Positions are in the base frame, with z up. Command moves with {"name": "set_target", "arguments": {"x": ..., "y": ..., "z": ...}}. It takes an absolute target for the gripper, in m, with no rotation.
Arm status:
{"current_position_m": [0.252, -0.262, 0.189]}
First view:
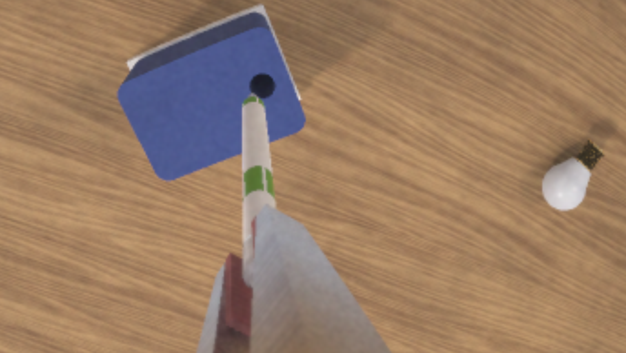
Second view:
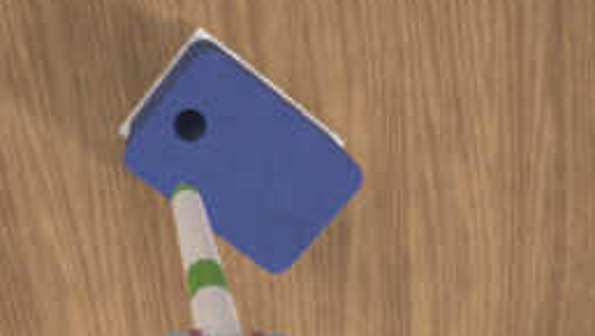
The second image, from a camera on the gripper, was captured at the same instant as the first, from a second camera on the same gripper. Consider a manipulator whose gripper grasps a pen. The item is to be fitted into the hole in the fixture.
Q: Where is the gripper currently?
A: [0.252, -0.262, 0.189]
